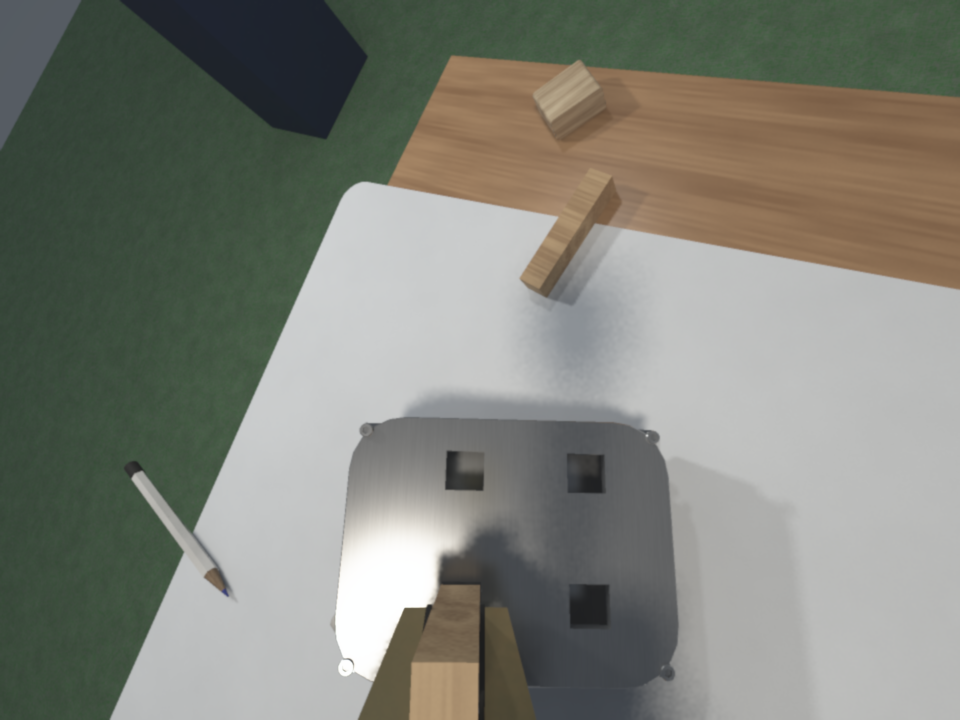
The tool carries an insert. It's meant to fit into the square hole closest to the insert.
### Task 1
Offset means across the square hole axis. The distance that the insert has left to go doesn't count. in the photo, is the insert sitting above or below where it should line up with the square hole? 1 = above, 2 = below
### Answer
1

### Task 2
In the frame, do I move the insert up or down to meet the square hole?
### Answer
down

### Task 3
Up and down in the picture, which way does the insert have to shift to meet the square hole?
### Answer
Down
